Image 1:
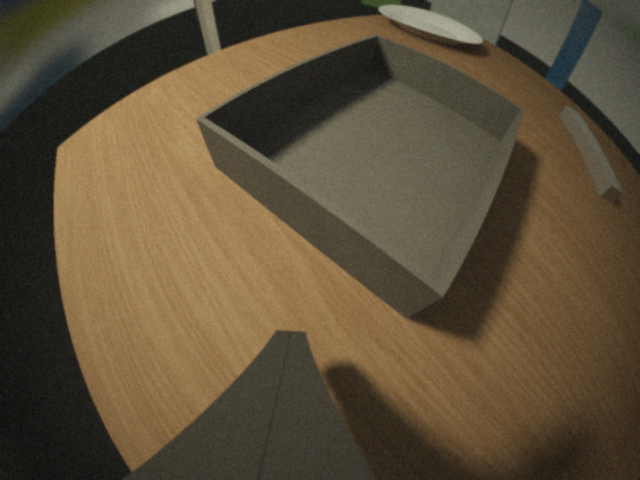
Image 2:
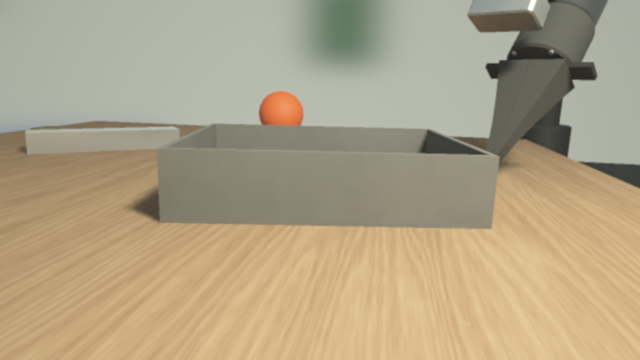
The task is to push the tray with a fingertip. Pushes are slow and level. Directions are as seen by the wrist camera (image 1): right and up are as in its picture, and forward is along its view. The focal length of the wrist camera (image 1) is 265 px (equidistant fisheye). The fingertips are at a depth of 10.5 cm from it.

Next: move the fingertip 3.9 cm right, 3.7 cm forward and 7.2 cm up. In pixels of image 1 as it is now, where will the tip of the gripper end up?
(369, 184)

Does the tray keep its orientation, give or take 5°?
Yes.
